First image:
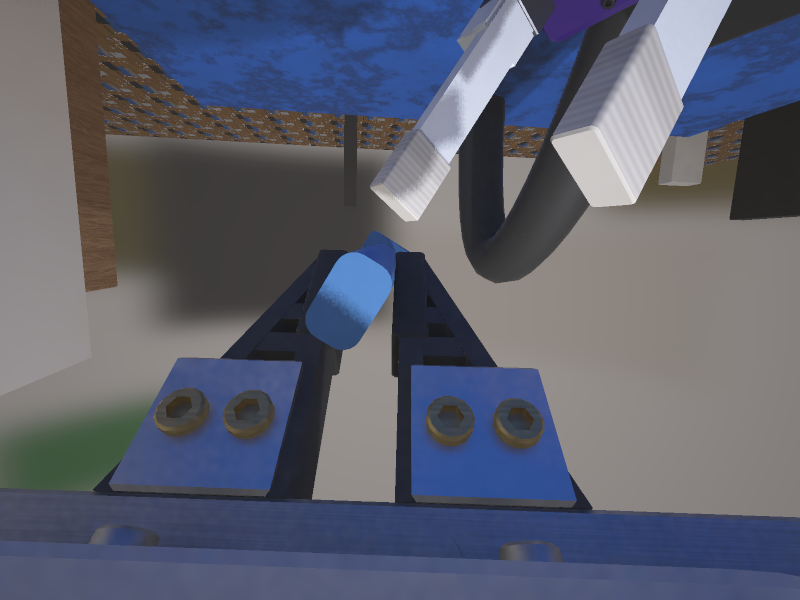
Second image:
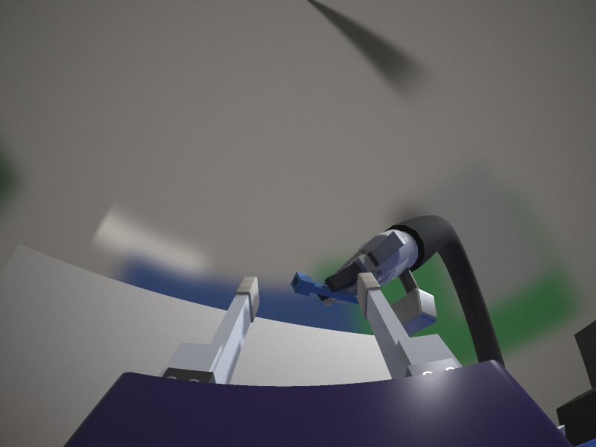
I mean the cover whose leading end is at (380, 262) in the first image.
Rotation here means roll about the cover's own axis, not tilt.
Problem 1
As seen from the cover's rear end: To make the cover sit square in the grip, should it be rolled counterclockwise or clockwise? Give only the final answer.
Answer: Counterclockwise

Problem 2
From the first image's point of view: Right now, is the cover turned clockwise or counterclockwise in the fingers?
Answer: Clockwise

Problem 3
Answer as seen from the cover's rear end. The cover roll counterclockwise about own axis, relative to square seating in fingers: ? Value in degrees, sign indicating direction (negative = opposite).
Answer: -31

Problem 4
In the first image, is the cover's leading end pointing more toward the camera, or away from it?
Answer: Away
